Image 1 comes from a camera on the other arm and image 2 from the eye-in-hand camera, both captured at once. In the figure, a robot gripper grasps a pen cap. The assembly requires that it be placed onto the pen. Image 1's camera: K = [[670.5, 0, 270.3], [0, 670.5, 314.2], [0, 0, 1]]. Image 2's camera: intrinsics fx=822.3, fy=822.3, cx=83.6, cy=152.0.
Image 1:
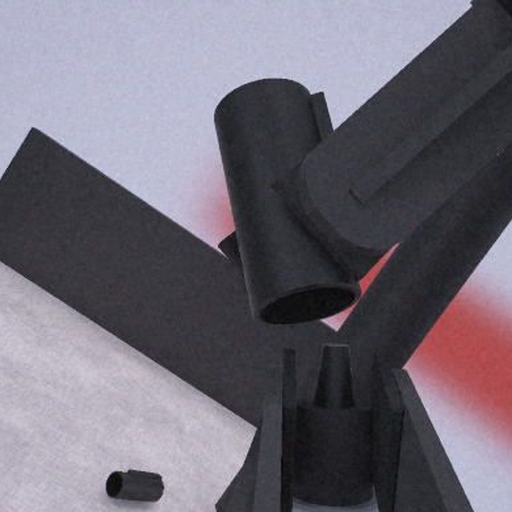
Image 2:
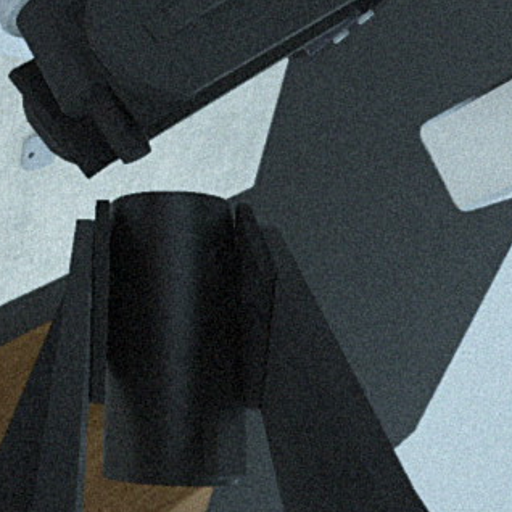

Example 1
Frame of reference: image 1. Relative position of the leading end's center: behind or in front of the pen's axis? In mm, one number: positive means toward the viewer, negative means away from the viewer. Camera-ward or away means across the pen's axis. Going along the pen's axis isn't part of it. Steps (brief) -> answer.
Image 1: leading end at [307, 307], pen at [336, 345]
Image 2: leading end at [171, 204], pen at [137, 156]
Let g be the gap along the axis, d the offset away from image 1's camera, and s the offset to the right in image 1
s ≈ -5.3 mm
In image 1 it looks 6.3 mm out along the axis: 0.99 g + 0.13 d = 6.3
In image 2 it looks 1.4 mm across the axis (right is positive): -0.72 d + 0.7 s = 1.4
Solving: g = 7.3 mm, d = -7.1 mm
Final answer: 7.1
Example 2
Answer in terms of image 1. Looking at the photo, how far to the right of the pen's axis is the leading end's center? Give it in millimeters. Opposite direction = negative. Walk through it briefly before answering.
Leading end at [307, 307], pen at [336, 345]
Gap along the axis ≈ 7.2 mm
Pushed straight on, it lands at [306, 349]
Its miss has a component of 30.0 px to the left
Scale that way ≈ 5.69 px/mm
Offset = 30.0 / 5.69 = 5.3 mm
Final answer: -5.3
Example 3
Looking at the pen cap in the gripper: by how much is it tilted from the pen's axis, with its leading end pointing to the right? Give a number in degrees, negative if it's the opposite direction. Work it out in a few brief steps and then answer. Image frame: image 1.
Leading end at [307, 307]
30 mm back along its center line: [273, 156]
If it were straight, that would be at [313, 127]
The difference has a component of 42.4 px to the left
At about 5.69 px/mm, that's 42.4 / 5.69 = 7.5 mm
Its rear end leans asin(7.5 / 30) = 14° that way, so its leading end points to the right
Final answer: 14
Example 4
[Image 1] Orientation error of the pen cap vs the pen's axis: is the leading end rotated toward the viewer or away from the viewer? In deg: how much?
23° toward
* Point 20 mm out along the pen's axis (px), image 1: [340, 234]
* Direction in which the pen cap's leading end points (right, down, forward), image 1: [0.19, 0.93, -0.32]
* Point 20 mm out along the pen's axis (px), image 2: [198, 280]
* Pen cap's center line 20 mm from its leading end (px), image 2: [170, 335]
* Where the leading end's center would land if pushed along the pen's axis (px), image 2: [150, 163]
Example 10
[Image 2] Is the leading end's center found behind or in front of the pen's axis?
Behind
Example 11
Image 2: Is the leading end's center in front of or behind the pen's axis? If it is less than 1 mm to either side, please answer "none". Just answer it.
Behind
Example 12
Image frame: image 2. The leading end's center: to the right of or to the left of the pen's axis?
Right
